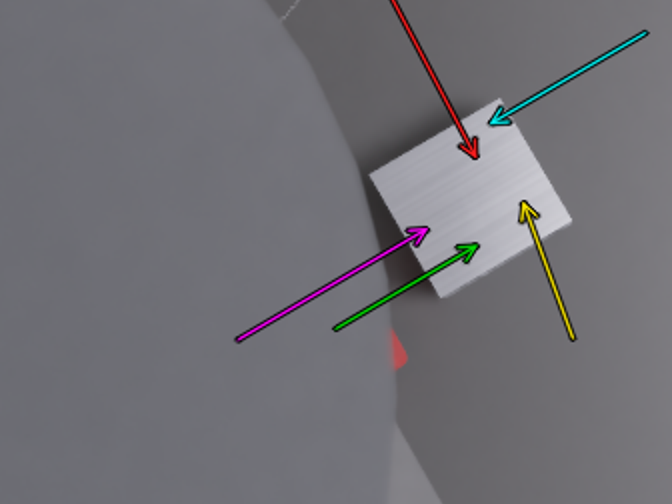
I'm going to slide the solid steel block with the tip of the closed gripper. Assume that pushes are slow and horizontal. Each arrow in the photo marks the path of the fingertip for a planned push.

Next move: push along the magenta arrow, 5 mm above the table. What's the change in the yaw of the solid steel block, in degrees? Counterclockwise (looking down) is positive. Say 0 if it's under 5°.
0
